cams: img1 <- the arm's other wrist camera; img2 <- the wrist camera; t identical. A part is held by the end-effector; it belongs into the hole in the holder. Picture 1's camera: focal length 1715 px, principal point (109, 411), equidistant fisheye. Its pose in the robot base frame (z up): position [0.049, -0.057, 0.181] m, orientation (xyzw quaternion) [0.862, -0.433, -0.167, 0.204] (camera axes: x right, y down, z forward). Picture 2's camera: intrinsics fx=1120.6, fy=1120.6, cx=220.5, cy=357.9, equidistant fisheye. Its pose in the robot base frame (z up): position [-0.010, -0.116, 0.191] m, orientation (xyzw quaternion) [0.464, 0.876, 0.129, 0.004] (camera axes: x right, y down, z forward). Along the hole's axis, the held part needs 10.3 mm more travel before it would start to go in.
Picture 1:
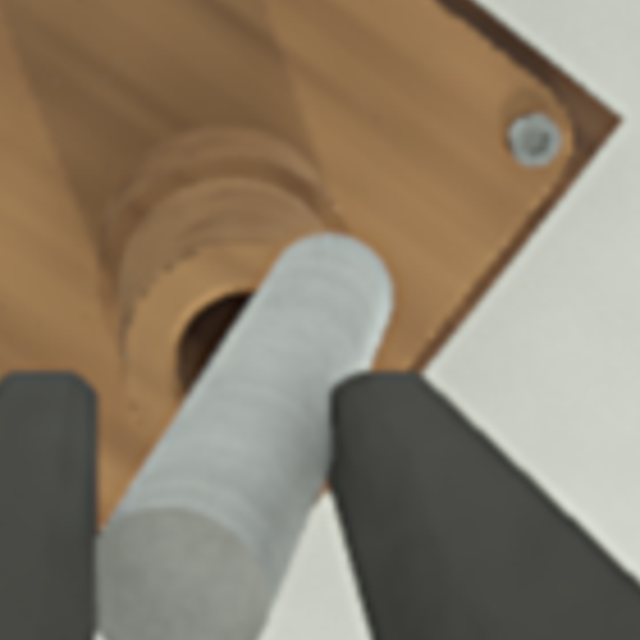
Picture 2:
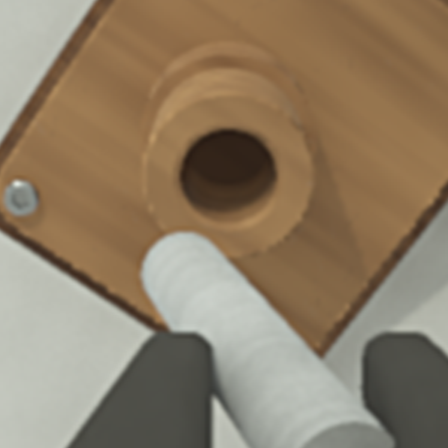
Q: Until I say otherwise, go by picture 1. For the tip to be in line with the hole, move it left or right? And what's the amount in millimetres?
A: 8.3 mm left
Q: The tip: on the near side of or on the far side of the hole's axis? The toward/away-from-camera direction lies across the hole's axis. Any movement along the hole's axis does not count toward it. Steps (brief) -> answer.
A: Picture 1: tip at (330, 294), hole at (247, 361)
Picture 2: tip at (182, 272), hole at (228, 177)
Let g be the gap along the axis, d the offset away from picture 1's camera, and s the offset to the right in picture 1
s ≈ 8.3 mm
In picture 1 it looks -3.8 mm out along the axis: 0.34 g + 0.94 d - 0.08 s = -3.8
In picture 2 it looks 11.3 mm out along the axis: 0.23 g - 0.93 d + 0.28 s = 11.3
Solving: g = 10.4 mm, d = -7.1 mm
So: Near side
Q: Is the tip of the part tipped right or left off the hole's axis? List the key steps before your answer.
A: Tip at (330, 294)
50 mm back along its center line: (193, 558)
If it were straight, that would be at (442, 570)
The difference has a component of 235.4 px left
At about 18.75 px/mm, that's 235.4 / 18.75 = 12.6 mm
Its rear end leans asin(12.6 / 50) = 15° that way, so its tip points right
So: Right
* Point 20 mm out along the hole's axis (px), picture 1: (266, 447)
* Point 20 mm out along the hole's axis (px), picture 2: (229, 218)
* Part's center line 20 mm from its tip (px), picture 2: (226, 328)
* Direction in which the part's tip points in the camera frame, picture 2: [-0.26, -0.37, 0.89]
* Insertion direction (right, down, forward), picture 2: [0.00, -0.38, 0.92]
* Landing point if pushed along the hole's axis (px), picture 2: (184, 247)
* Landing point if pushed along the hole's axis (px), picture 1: (315, 258)
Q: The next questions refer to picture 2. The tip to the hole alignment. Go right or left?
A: Right
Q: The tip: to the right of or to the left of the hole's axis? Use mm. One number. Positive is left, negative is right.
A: 5.2
